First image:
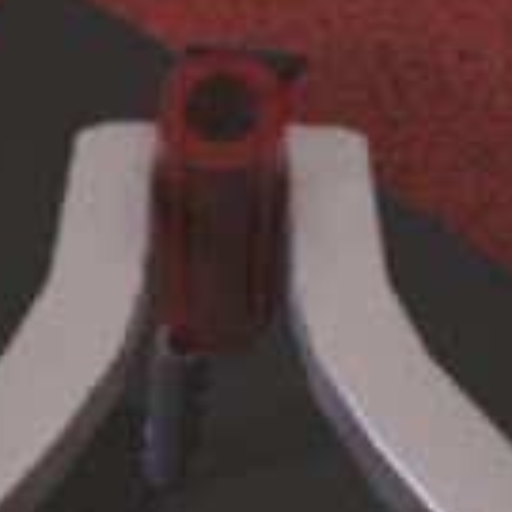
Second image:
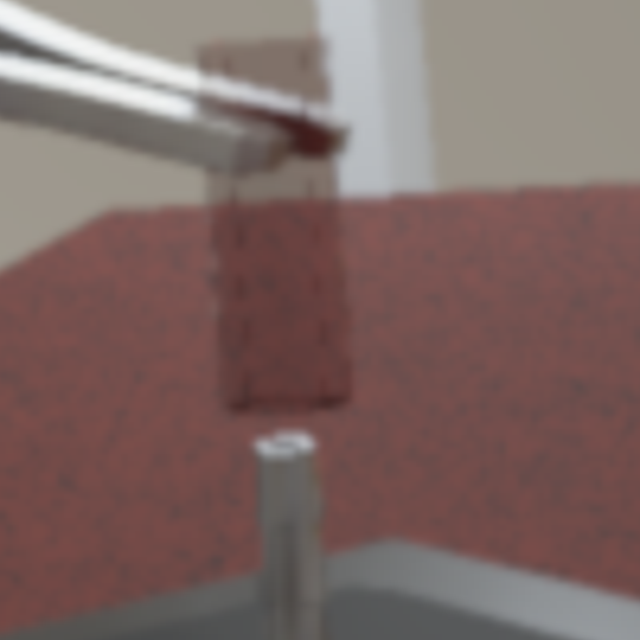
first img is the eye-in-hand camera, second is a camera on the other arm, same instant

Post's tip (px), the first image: [182, 338]
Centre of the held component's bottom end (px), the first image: [218, 299]
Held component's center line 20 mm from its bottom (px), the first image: [220, 184]
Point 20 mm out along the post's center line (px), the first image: [191, 228]
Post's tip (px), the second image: [284, 444]
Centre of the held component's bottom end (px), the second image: [287, 404]
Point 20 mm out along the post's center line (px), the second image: [266, 217]
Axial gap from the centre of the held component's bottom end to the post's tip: 4.3 mm
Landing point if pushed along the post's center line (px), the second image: [291, 453]
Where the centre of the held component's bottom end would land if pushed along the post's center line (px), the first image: [216, 321]
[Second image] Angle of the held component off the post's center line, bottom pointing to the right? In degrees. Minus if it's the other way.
-1
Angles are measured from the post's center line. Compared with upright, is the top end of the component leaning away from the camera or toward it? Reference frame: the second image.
away
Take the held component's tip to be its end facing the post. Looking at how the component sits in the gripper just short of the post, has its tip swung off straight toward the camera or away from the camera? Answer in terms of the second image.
Its tip has swung 3° toward the camera.
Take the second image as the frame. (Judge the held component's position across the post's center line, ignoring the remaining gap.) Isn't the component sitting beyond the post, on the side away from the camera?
No
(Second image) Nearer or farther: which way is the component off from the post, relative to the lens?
Nearer
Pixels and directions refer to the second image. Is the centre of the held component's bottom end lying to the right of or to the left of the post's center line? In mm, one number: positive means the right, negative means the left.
0.5
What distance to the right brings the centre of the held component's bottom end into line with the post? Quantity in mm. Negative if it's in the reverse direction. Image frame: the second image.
-0.5
